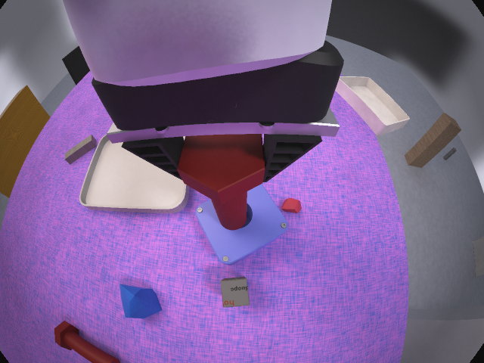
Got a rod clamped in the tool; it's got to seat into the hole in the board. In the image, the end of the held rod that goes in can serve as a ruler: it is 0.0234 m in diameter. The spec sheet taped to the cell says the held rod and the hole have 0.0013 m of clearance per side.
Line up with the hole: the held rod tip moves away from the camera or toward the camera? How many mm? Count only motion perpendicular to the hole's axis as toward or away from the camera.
Away, 3.0 mm
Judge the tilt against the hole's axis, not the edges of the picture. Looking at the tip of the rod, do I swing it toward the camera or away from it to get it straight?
Away
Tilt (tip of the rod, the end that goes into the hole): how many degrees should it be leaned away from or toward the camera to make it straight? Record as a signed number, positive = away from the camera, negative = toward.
3°
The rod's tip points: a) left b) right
b
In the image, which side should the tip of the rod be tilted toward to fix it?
Left
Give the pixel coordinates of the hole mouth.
(237, 213)
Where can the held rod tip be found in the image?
(232, 217)
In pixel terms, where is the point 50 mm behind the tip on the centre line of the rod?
(227, 189)
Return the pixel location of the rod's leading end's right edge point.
(246, 216)
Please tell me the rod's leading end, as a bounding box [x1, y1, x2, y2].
[219, 204, 246, 230]
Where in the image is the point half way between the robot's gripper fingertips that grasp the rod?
(226, 177)
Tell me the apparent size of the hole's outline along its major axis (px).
30 px
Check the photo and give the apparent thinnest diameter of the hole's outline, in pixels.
29 px
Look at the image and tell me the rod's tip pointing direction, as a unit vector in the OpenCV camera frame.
[0.03, 0.52, 0.85]
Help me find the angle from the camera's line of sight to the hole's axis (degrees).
18°
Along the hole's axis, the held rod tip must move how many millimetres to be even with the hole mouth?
Unclear from this far: probably 0 to 13 mm. A closer look would settle it.
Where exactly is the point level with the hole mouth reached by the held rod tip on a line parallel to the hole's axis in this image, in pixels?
(232, 217)
